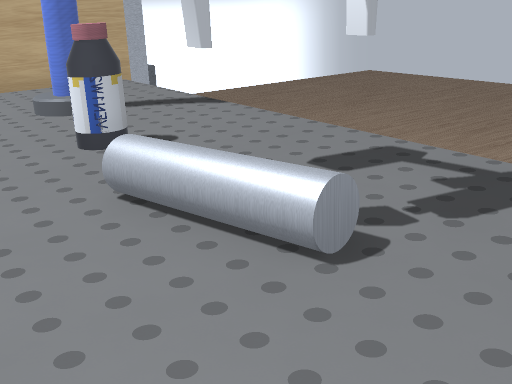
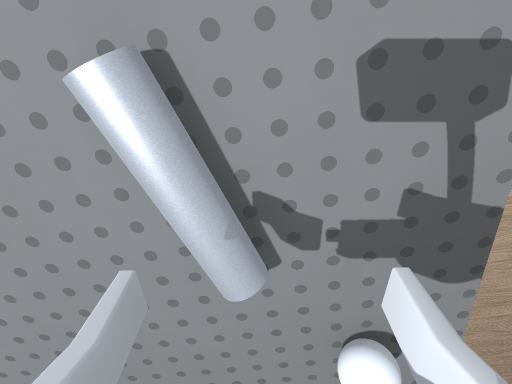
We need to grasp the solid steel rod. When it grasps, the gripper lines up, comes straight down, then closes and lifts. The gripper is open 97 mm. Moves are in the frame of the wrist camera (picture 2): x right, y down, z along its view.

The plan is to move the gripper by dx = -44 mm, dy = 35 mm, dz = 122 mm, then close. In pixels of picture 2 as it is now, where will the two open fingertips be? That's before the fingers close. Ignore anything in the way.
[149, 280] and [264, 278]

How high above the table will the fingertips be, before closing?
9 mm

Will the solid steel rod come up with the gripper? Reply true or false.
false

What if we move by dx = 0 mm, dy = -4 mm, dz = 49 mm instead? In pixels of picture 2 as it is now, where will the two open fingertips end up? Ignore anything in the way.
[177, 254] and [345, 252]

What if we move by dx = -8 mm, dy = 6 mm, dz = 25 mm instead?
[146, 285] and [345, 283]
